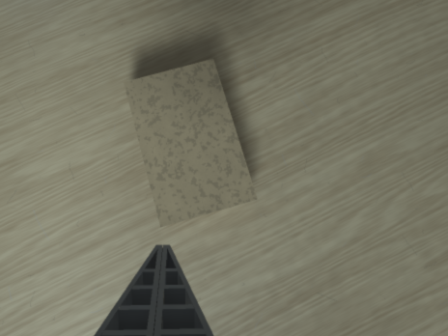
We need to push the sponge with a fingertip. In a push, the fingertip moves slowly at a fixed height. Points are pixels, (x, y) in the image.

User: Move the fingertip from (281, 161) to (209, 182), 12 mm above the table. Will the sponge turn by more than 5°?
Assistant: Yes
